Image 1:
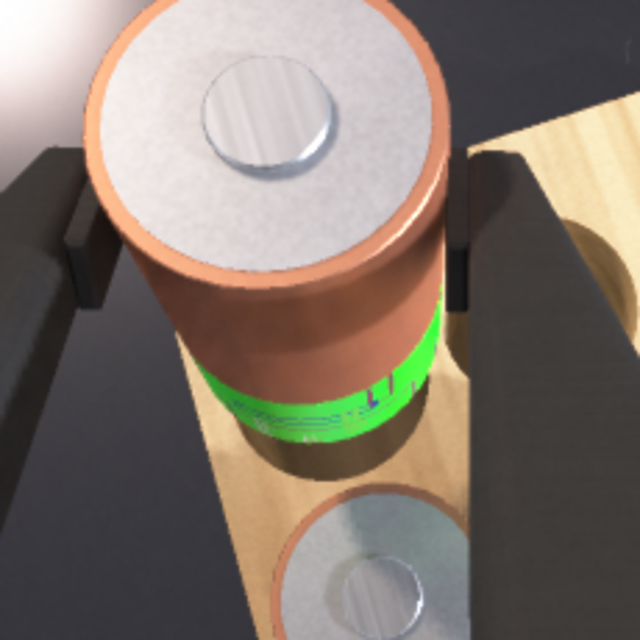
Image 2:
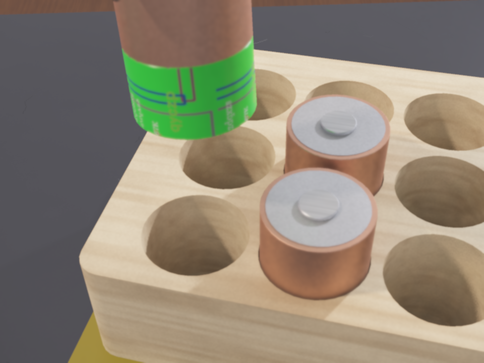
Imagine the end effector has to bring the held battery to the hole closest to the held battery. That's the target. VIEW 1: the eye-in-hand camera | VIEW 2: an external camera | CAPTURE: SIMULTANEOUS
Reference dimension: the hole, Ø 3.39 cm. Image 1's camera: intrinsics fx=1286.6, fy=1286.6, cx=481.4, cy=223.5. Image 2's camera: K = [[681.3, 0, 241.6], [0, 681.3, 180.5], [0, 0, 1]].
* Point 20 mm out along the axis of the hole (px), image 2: [191, 186]
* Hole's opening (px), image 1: [329, 379]
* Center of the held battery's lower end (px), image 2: [195, 106]
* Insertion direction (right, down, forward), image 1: [0.02, 0.29, 0.96]
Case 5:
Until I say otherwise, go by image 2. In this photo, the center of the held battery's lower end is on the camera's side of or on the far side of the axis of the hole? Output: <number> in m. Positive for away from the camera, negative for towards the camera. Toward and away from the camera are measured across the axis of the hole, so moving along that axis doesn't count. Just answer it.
0.0036
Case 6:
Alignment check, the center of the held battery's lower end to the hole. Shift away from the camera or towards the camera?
Towards
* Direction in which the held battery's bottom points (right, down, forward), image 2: [0.06, 0.79, 0.61]
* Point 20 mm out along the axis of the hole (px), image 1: [311, 357]
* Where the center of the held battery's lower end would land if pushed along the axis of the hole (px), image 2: [205, 223]
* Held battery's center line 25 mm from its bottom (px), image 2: [185, 19]
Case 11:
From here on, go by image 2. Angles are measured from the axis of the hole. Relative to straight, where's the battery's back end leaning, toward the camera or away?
It's leaning away from the camera.
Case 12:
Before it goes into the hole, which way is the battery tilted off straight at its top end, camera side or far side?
Far side
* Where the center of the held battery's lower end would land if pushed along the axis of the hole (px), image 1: [357, 380]
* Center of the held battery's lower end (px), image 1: [317, 322]
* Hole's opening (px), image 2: [195, 233]
